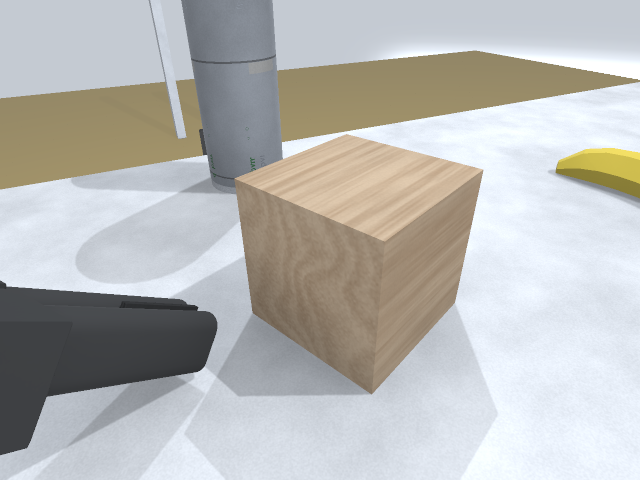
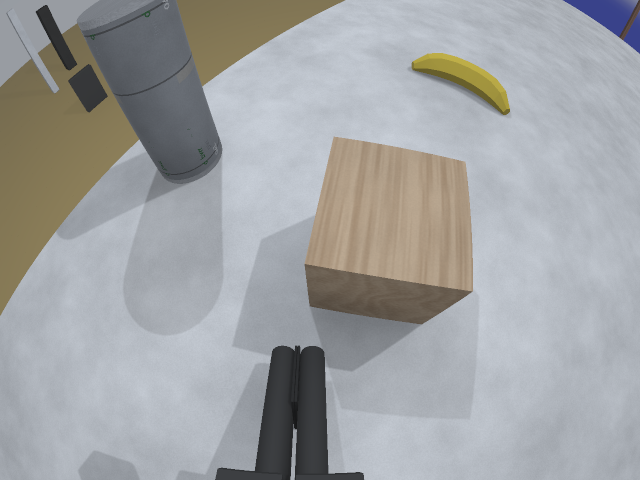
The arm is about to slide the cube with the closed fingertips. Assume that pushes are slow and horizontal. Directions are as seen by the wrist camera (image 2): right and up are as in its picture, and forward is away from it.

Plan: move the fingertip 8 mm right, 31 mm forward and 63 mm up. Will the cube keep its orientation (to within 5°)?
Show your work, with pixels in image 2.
The push goes from [298, 361] to [315, 235].
In image 2, it goes mostly up.
The center of mass is at [384, 239]. Projected to the push's height, it's at [377, 255].
The push's line passes left of the center of mass.
Pushing up, left of the center of mass, turns it clockwise.
Answer: No

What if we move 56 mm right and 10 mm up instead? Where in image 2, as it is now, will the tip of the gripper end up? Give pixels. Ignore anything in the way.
[410, 340]
